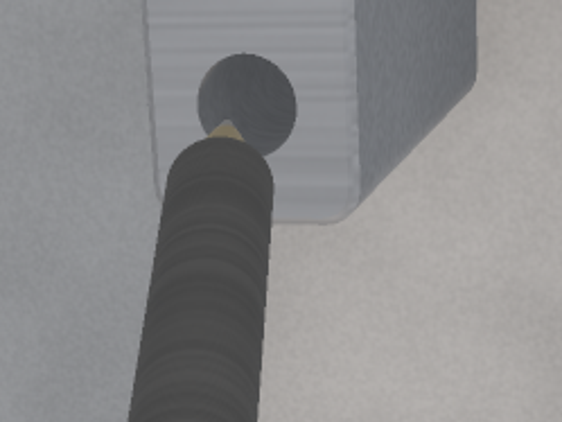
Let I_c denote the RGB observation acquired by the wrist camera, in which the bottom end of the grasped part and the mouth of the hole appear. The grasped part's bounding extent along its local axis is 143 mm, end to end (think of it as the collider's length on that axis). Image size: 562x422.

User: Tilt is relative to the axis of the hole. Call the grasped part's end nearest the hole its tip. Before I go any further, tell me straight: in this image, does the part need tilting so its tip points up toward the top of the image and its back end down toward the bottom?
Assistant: No
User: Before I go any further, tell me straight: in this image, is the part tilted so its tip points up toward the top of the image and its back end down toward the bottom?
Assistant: Yes
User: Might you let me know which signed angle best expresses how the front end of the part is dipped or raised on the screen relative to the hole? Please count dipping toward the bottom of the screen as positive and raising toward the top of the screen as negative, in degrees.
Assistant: -5°
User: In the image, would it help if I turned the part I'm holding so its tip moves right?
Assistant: Yes
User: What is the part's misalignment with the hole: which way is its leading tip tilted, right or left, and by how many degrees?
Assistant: Left, 16 degrees
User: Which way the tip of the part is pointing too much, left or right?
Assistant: It points too much to the left.
